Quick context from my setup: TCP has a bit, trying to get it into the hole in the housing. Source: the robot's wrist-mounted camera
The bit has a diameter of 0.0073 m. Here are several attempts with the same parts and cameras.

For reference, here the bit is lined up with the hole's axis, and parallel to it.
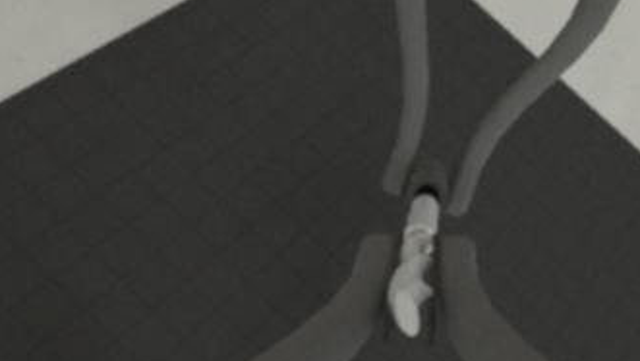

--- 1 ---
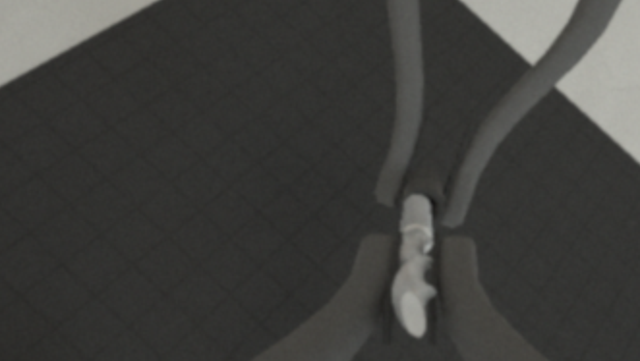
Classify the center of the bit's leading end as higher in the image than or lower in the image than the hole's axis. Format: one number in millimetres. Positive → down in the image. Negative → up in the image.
-1.7

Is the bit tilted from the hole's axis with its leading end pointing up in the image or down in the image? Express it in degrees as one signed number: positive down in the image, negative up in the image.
0
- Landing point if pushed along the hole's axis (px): [416, 203]
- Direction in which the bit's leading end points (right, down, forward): [-0.03, -0.12, 0.99]

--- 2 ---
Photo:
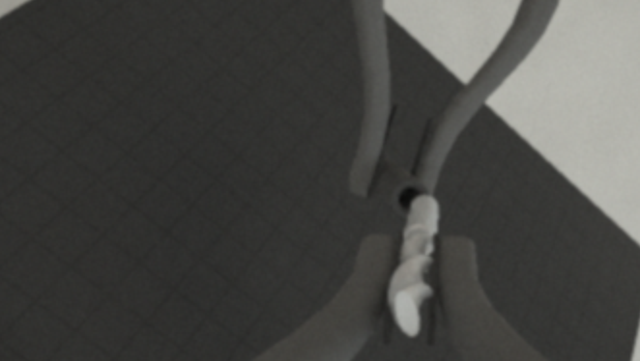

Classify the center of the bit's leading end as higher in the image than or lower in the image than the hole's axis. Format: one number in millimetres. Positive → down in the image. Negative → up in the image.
-3.4

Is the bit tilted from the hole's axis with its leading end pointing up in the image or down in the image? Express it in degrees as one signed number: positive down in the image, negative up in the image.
+3
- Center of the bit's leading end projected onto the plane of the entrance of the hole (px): [403, 189]
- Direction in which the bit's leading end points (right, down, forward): [0.00, -0.12, 0.99]

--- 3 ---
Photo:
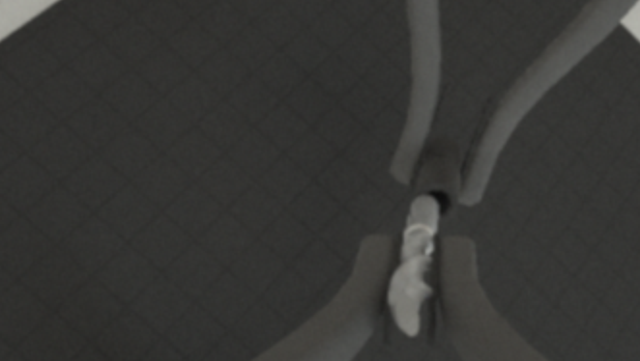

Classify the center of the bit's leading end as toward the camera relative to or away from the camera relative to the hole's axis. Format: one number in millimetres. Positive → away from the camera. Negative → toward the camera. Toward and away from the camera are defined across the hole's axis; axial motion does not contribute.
+1.5

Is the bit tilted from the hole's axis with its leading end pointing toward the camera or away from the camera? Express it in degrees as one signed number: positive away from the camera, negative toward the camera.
+12
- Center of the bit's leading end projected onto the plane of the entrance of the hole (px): [424, 206]
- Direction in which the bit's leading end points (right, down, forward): [0.00, -0.12, 0.99]

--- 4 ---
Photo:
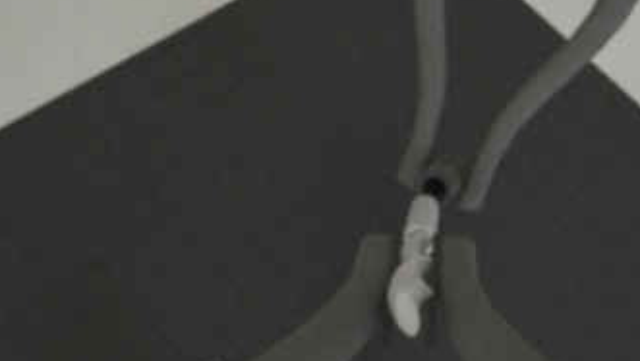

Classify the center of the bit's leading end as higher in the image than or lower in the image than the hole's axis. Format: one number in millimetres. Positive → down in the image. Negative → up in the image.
+2.2

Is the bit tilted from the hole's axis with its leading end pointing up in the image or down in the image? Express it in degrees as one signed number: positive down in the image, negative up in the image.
0
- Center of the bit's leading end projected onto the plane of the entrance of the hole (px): [433, 197]
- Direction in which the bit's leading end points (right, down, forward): [0.00, -0.12, 0.99]

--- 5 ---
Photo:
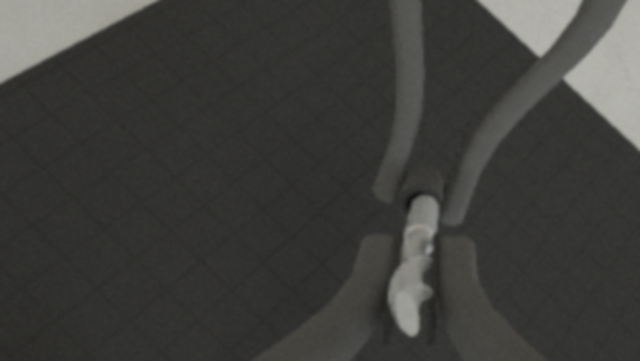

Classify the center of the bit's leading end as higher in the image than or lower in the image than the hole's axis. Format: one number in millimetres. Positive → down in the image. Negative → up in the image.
+0.4

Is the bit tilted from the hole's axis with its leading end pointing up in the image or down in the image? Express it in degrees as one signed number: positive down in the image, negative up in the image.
0
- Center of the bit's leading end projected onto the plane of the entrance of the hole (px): [424, 207]
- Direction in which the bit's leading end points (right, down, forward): [0.00, -0.12, 0.99]

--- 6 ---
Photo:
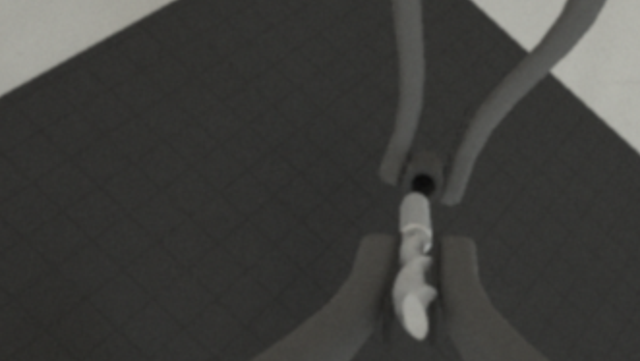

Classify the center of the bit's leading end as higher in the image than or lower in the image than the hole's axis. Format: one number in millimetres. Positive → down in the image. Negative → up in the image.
+1.6

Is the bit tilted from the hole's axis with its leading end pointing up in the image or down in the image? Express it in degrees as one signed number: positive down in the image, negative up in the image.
-1
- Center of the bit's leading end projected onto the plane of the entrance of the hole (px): [417, 191]
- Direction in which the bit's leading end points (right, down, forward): [-0.04, -0.13, 0.99]

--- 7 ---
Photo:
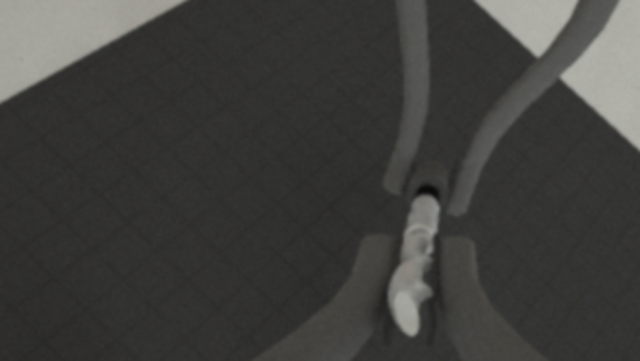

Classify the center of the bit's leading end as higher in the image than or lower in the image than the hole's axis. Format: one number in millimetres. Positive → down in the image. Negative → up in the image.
0.0

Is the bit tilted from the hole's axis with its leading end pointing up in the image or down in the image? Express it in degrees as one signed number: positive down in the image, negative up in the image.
0
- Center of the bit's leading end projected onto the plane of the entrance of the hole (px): [427, 196]
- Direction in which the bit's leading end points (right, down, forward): [0.00, -0.12, 0.99]
